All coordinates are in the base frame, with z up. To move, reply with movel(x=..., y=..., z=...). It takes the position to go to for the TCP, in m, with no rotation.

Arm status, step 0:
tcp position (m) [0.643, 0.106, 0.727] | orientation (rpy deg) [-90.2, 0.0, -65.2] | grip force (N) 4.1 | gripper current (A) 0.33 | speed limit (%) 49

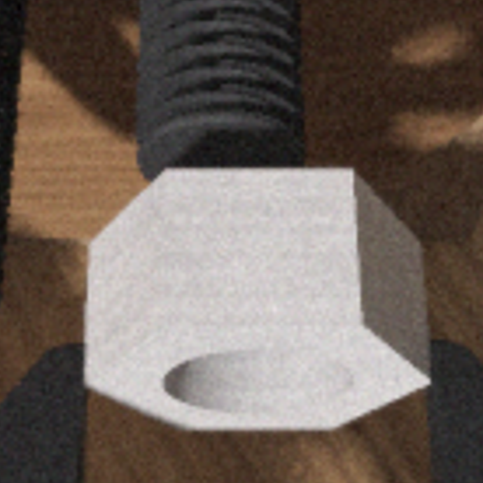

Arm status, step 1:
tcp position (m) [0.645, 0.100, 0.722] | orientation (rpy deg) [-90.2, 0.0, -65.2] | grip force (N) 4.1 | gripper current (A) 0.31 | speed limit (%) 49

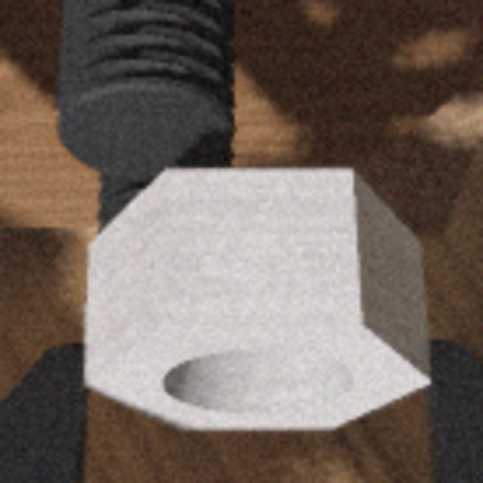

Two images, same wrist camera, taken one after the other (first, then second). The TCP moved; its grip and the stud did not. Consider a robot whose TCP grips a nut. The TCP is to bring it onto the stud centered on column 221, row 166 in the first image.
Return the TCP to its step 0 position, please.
movel(x=0.643, y=0.106, z=0.727)
